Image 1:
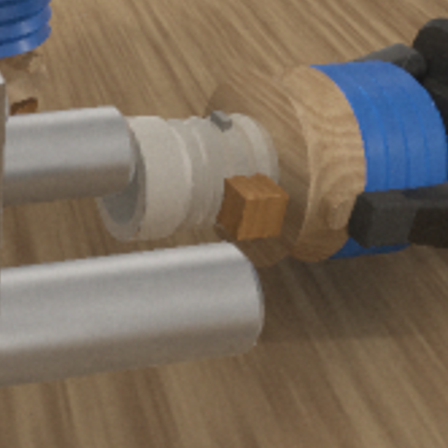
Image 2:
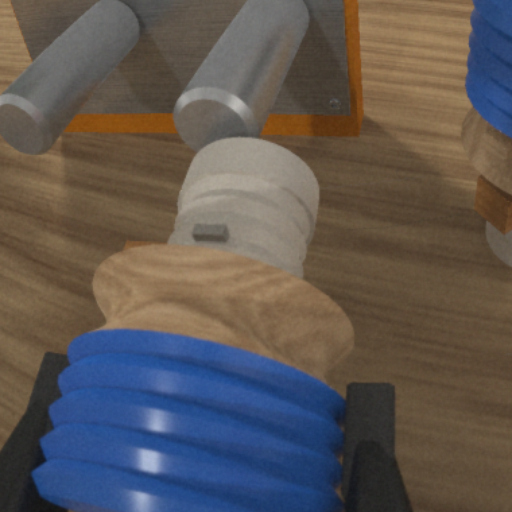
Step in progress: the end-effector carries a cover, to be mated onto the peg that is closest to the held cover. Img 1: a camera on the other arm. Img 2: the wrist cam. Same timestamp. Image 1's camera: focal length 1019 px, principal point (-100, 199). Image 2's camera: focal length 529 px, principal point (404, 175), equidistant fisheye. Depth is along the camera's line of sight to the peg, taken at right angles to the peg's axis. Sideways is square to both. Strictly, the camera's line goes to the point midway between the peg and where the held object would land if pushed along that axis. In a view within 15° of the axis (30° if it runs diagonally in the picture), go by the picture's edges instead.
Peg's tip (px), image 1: (121, 149)
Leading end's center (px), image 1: (117, 180)
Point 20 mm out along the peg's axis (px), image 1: (196, 141)
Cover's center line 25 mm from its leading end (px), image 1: (203, 172)
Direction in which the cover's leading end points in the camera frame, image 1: [-0.97, 0.09, -0.22]
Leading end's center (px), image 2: (253, 186)
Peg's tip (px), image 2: (212, 130)
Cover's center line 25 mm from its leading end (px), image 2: (232, 271)
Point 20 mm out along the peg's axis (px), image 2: (183, 188)
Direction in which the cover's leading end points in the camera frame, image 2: [0.00, -0.71, 0.70]
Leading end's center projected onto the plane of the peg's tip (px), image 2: (257, 176)
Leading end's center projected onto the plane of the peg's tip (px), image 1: (104, 181)

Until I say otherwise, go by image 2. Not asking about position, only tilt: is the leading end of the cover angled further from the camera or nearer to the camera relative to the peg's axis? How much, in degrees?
1° nearer

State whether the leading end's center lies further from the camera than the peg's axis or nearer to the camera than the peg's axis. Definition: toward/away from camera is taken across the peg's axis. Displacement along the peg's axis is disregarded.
Further

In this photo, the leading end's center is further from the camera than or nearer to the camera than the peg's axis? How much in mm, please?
7.9 mm further

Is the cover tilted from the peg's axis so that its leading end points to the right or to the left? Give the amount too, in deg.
4° left

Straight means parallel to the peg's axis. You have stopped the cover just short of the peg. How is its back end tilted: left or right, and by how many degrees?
Right, 4°

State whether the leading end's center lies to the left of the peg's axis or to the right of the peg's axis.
Right

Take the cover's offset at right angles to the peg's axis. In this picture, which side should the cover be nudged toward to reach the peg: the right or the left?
It should be nudged toward the left.

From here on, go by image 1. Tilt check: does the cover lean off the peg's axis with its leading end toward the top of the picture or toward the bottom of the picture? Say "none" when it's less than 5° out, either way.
none
